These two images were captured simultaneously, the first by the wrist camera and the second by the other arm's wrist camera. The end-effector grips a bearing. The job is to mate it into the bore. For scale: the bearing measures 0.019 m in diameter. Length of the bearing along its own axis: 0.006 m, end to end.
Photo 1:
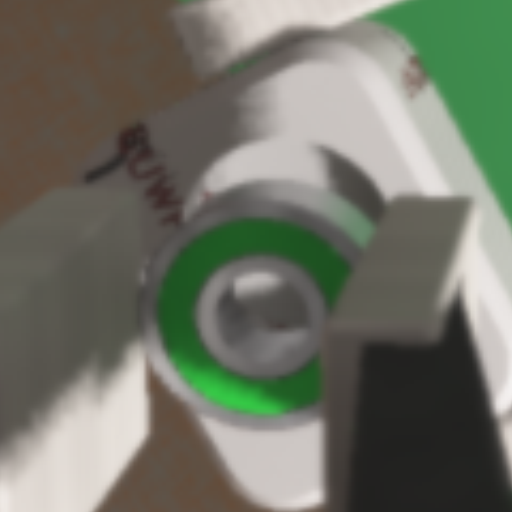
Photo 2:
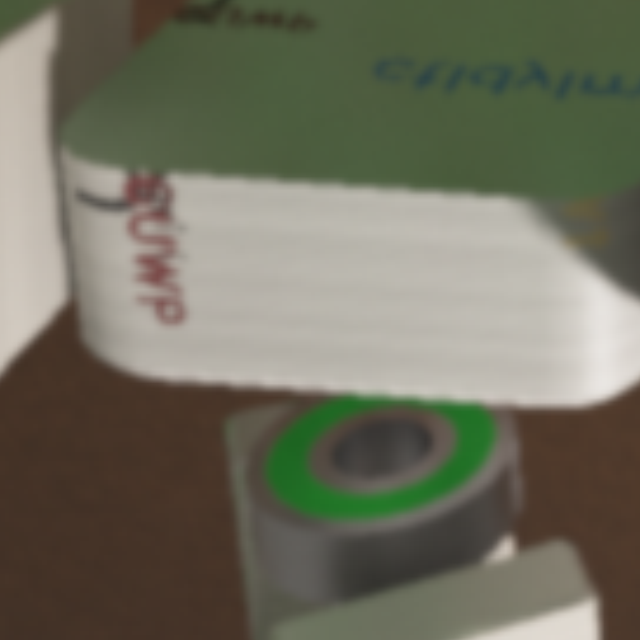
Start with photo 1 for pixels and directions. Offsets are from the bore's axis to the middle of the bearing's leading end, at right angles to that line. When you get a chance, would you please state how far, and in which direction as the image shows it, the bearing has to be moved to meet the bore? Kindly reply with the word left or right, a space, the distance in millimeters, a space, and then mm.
left 2.5 mm

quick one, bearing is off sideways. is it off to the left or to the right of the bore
to the right

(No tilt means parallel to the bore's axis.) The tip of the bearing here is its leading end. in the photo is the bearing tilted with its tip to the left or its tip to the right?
left

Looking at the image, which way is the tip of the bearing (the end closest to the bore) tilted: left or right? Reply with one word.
left
